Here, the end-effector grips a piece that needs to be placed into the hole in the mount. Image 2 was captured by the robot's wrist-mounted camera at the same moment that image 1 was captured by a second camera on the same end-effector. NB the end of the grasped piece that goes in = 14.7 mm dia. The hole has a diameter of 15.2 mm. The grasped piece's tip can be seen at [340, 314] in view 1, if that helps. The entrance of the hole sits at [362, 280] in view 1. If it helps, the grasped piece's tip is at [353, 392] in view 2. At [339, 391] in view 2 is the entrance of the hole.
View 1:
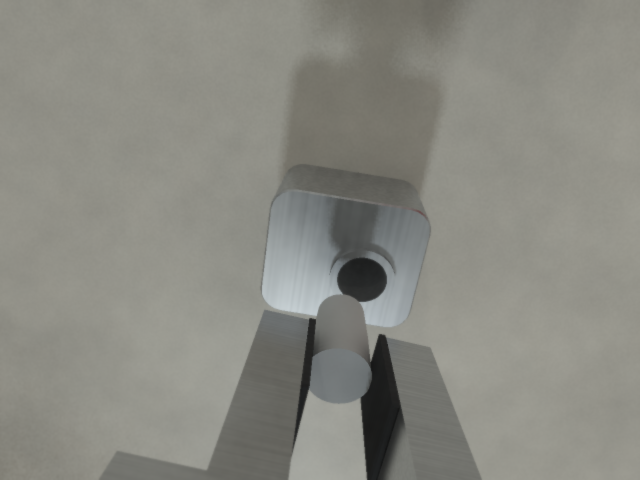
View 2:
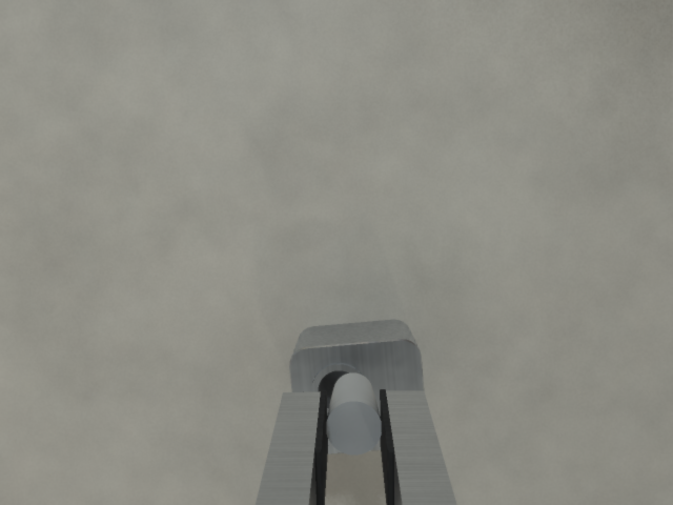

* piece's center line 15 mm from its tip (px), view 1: [339, 346]
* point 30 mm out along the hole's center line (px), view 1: [364, 336]
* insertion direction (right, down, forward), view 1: [0.06, -0.38, 0.92]
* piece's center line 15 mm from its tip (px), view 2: [353, 410]
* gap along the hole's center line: 14 mm
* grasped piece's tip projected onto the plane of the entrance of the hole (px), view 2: [352, 377]
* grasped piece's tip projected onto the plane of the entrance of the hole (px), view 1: [341, 290]
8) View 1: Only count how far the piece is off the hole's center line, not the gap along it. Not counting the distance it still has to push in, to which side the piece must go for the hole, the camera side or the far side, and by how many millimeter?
To the camera side, 4 mm.
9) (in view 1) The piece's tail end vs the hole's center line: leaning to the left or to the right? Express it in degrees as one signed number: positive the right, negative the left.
0
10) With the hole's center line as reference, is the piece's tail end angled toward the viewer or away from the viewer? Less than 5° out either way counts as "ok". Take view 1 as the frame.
ok
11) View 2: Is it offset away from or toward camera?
Toward
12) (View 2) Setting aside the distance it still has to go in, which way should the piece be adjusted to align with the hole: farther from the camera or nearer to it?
Farther
